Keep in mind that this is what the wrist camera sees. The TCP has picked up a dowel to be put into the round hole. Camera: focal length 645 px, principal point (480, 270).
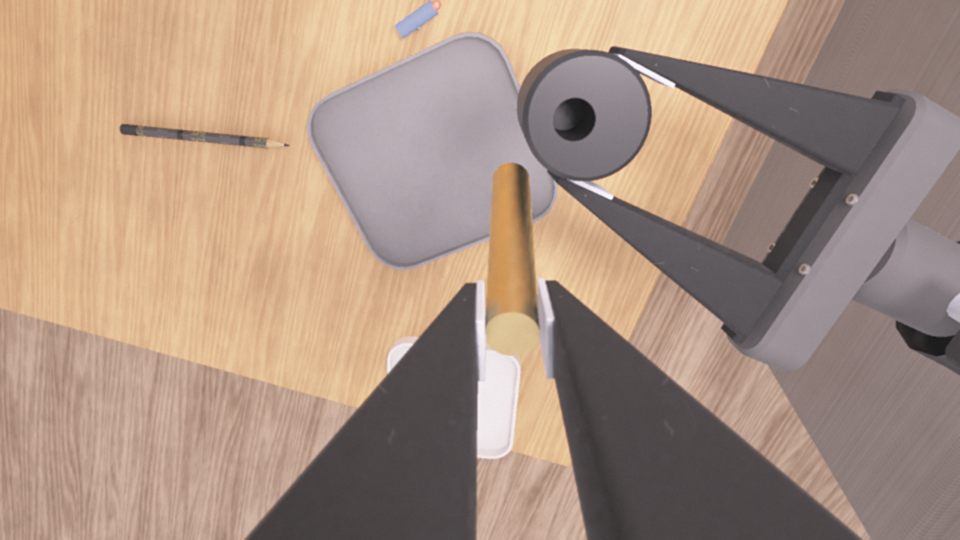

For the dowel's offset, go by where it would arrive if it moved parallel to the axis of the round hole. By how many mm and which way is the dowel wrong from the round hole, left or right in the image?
22.4 mm left
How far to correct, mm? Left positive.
-22.4 mm
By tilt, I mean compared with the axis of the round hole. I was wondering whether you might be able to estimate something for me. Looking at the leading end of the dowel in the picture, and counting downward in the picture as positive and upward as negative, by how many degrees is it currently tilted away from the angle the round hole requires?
-13°
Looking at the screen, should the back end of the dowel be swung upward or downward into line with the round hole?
upward
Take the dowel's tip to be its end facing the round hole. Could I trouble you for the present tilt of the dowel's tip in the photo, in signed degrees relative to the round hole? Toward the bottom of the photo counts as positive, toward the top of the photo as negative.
-13°
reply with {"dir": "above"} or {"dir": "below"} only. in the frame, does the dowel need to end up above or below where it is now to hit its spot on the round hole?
{"dir": "above"}
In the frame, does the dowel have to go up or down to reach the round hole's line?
It has to go up in the frame.
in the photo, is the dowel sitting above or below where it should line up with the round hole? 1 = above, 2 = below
2
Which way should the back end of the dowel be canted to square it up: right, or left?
It should be canted right.
